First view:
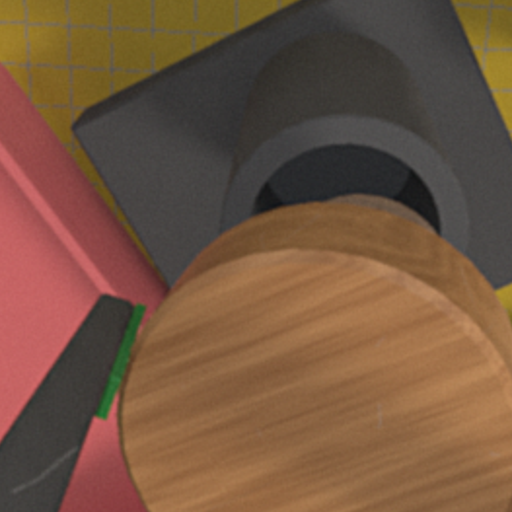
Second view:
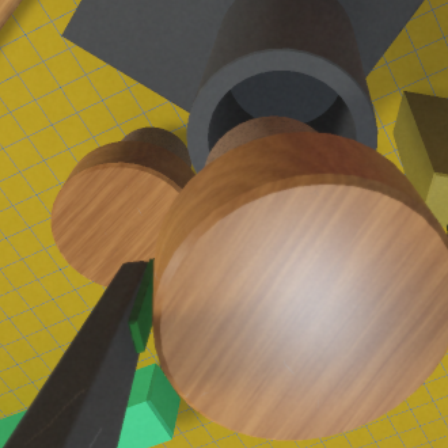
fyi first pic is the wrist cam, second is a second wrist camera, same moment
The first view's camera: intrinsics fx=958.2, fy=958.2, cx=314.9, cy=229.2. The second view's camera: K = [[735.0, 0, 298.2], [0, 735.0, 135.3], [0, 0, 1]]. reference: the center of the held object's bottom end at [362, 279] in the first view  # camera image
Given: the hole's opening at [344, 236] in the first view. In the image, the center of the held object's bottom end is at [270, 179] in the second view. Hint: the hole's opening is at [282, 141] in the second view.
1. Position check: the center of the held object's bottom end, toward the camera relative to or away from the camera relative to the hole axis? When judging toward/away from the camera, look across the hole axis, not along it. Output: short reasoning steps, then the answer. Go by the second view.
The second view: leading end at [270, 179], hole at [282, 141]
The first view: leading end at [362, 279], hole at [344, 236]
Let g be the gap along the axis, d the offset away from the second view's camera, and s the offset to the right in the second view
s ≈ -1.9 mm
In the second view it looks 7.4 mm out along the axis: 0.41 g + 0.91 d + 0.01 s = 7.4
In the first view it looks 6.4 mm out along the axis: 0.39 g - 0.72 d - 0.57 s = 6.4
Solving: g = 15.7 mm, d = 1.1 mm
Final answer: Away
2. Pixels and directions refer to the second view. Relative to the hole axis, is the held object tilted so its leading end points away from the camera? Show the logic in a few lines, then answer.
Leading end at [270, 179]
30 mm back along its center line: [296, 263]
If it were straight, that would be at [263, 270]
The difference has a component of 7.9 px toward the camera
At about 5.57 px/mm, that's 7.9 / 5.57 = 1.4 mm
Its tail end leans asin(1.4 / 30) = 3° that way, so its leading end points away from the camera
Final answer: Yes
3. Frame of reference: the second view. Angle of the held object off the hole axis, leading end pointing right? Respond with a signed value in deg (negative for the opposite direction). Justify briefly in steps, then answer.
Leading end at [270, 179]
30 mm back along its center line: [296, 263]
If it were straight, that would be at [263, 270]
The difference has a component of 31.8 px right
At about 6.62 px/mm, that's 31.8 / 6.62 = 4.8 mm
Its tail end leans asin(4.8 / 30) = 9° that way, so its leading end points left
Final answer: -9
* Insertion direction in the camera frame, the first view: [0.00, -0.38, 0.92]
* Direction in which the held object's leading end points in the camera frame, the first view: [0.16, -0.33, 0.93]
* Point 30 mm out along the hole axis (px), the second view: [278, 213]
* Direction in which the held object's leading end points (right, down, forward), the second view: [-0.16, -0.37, 0.92]
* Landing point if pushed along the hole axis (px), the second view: [272, 145]
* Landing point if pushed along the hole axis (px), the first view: [357, 237]
